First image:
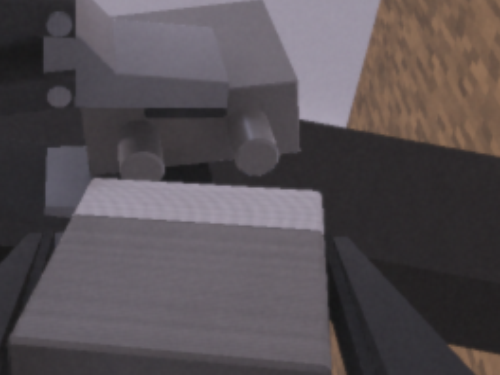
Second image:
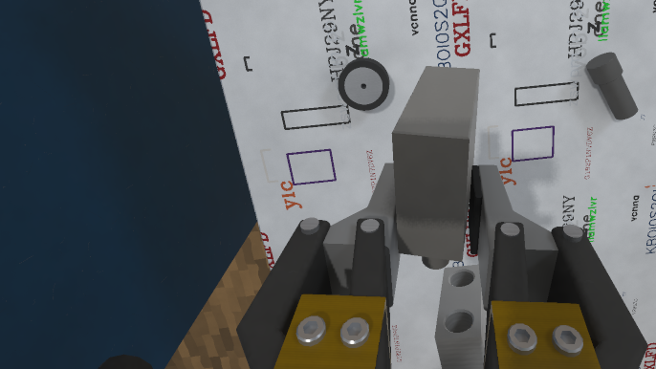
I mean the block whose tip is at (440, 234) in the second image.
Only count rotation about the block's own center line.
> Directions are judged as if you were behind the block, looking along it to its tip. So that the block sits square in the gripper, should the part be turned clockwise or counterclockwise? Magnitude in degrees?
counterclockwise, 7°

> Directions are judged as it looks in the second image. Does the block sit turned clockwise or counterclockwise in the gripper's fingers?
clockwise
